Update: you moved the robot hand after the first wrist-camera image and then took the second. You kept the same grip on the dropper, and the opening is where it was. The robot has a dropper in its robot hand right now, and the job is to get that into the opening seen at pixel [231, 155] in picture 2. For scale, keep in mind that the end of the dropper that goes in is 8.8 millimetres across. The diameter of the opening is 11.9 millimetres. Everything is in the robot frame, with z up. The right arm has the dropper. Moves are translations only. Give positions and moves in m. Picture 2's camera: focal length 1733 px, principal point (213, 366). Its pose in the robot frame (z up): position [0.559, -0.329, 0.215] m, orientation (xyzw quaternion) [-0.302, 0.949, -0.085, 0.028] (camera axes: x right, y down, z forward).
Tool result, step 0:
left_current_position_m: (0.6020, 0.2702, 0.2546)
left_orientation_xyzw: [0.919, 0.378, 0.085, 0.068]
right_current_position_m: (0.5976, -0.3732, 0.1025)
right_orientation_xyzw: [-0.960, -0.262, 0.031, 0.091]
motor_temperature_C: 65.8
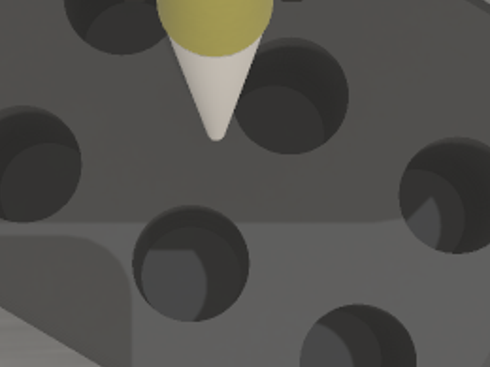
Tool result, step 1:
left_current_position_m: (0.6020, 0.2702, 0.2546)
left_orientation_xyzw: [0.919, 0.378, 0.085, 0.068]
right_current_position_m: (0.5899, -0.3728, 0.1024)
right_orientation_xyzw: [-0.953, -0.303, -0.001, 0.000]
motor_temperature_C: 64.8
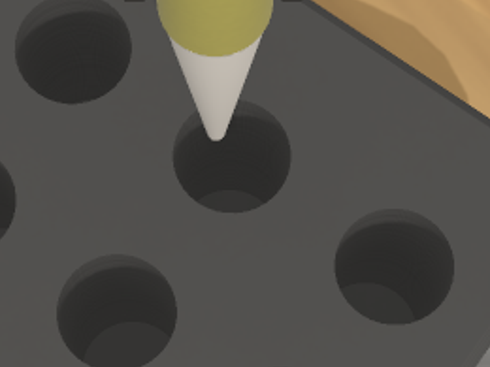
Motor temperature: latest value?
64.8 C
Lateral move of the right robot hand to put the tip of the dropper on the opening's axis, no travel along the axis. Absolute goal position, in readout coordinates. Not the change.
(0.5874, -0.3720, 0.1024)
